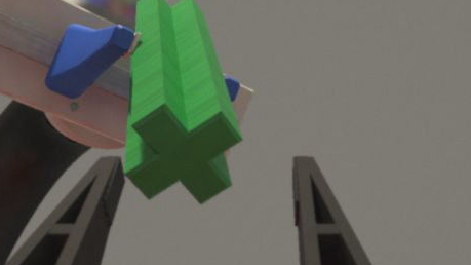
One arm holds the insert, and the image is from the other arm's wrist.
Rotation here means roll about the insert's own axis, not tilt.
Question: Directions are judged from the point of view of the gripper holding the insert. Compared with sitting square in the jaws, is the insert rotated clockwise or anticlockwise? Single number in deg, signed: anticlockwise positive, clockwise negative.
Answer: 28
